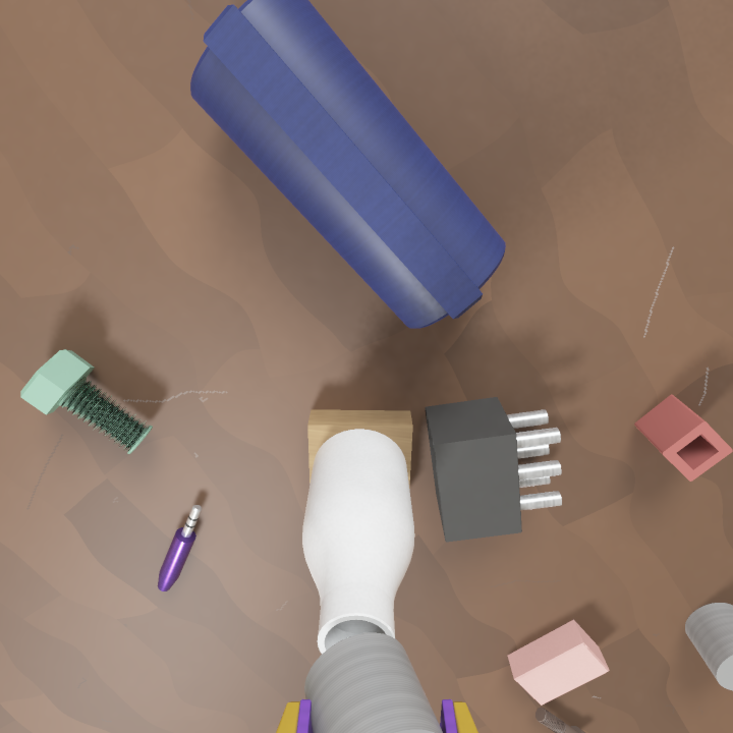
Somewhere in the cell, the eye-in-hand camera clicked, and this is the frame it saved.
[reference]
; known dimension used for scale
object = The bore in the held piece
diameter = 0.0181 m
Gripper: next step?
Swing the held piece's rear end 17 degrees left and 4 degrees away from the camera, pivoting on its leading end. Shift the held piece 2.5 mm toward the camera. Then guide it straight on.
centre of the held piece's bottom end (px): (357, 675)
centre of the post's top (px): (356, 643)
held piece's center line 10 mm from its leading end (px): (371, 718)
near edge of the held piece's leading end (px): (356, 633)
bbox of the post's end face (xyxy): [317, 614, 395, 670]
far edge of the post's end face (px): (355, 670)
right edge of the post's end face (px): (395, 644)
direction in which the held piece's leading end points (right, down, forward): [-0.30, -0.31, 0.90]
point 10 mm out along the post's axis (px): (355, 686)
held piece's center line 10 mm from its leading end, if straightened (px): (356, 723)
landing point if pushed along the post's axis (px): (357, 651)
